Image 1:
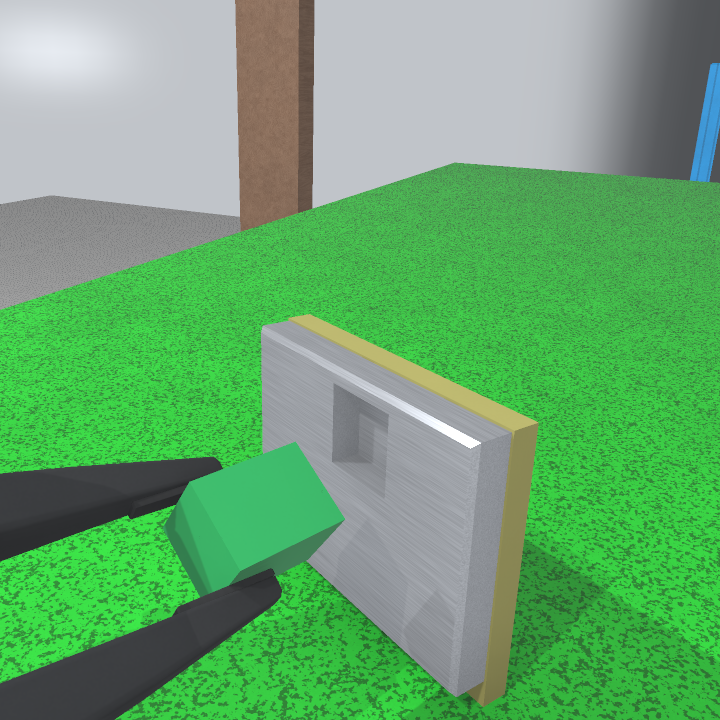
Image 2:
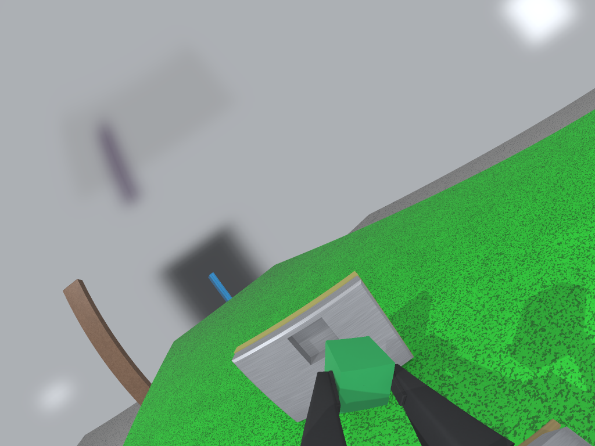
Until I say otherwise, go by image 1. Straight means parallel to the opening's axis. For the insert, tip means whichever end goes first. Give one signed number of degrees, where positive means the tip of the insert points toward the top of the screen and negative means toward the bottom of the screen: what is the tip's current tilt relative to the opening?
4.3

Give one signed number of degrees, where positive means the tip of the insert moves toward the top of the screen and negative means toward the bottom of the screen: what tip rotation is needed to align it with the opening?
-4.3

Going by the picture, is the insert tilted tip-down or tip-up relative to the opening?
tip-up

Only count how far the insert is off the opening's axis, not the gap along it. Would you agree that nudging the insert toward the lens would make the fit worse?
Yes

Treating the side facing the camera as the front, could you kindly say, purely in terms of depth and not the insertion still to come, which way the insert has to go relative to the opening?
Toward the back

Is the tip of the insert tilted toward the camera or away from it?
away

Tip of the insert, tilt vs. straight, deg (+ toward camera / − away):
-6.4°

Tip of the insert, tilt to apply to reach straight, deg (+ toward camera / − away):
6.4°

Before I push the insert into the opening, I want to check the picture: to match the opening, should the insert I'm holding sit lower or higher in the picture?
higher
